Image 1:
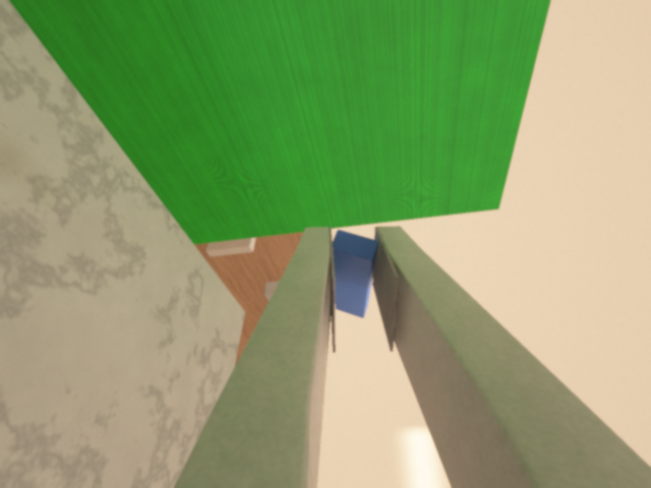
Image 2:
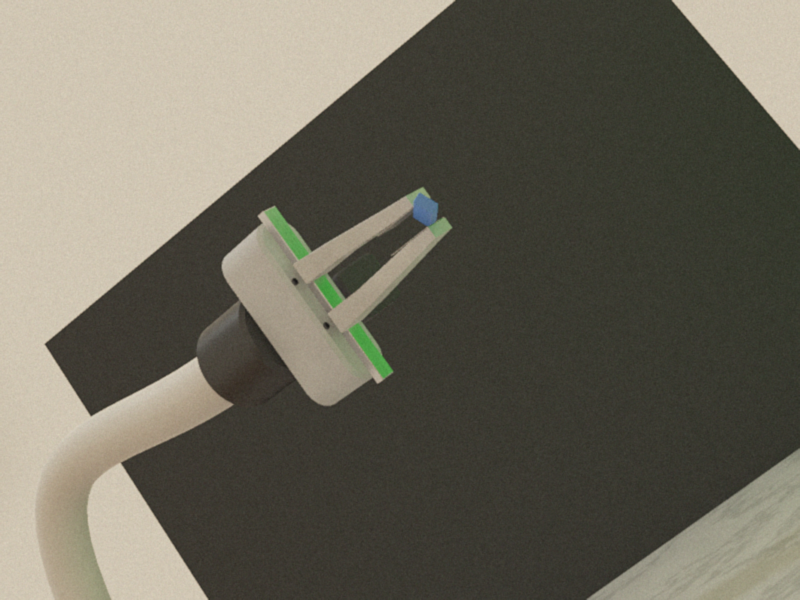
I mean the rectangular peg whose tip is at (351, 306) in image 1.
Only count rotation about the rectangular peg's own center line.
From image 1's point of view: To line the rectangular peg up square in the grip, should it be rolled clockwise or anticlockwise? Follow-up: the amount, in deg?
21 degrees anticlockwise
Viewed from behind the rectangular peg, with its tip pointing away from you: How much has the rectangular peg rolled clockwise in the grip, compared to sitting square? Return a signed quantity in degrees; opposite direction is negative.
21
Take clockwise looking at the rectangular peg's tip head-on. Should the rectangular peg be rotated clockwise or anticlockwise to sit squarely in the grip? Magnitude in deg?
21 degrees clockwise
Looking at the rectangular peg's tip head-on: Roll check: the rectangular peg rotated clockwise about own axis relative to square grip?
No
